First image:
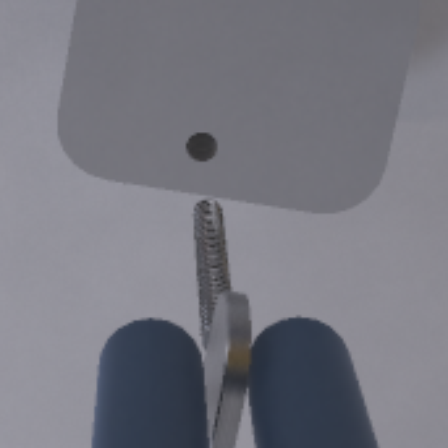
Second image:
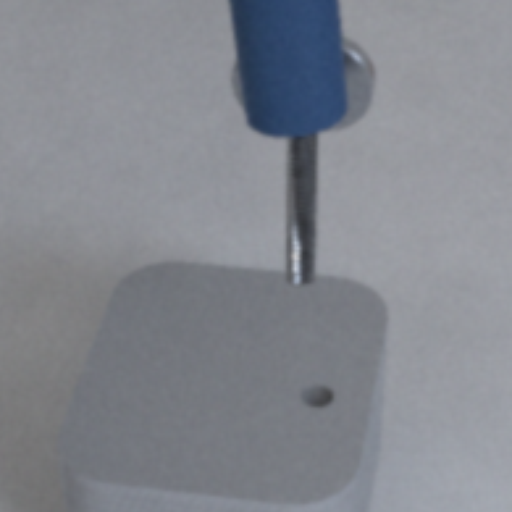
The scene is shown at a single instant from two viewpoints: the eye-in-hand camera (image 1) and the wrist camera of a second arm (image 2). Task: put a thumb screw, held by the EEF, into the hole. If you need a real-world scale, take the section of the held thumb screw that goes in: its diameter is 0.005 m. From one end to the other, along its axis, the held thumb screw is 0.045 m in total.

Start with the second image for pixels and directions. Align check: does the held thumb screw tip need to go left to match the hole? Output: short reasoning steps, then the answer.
Tip at (300, 279), hole at (317, 396)
Gap along the axis ≈ 26.5 mm
Pushed straight in, it lands at (299, 397)
Its miss has a component of 17.9 px left
Scale that way ≈ 5.58 px/mm
Offset = 17.9 / 5.58 = 3.2 mm
Final answer: No
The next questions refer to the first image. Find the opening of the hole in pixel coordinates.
(201, 146)
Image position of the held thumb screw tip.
(207, 211)
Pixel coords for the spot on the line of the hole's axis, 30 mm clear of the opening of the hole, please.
(210, 242)
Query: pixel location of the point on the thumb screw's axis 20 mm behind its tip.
(214, 291)
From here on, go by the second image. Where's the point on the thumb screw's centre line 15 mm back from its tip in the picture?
(301, 205)
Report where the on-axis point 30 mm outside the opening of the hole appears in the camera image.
(320, 261)
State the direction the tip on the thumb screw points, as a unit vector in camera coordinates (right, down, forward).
[0.04, 0.72, 0.70]
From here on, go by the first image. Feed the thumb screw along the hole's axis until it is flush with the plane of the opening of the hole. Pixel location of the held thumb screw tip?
(200, 131)
